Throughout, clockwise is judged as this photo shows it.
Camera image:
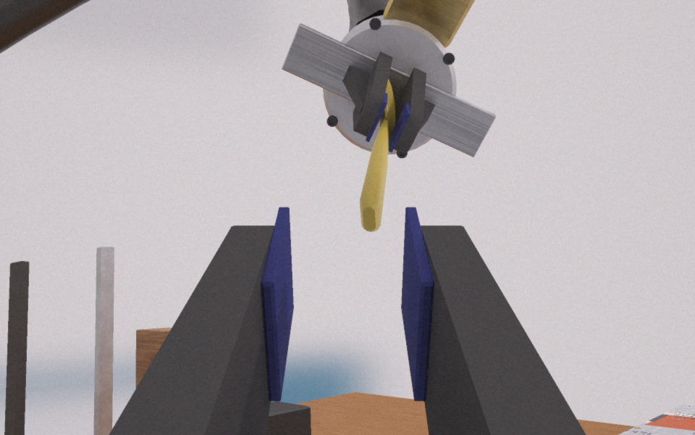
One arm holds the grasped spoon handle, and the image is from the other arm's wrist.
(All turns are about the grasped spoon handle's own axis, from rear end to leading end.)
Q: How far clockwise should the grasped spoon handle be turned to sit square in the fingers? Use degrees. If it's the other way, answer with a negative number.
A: 29

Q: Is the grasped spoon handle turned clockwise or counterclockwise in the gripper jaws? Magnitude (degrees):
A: counterclockwise, 29°
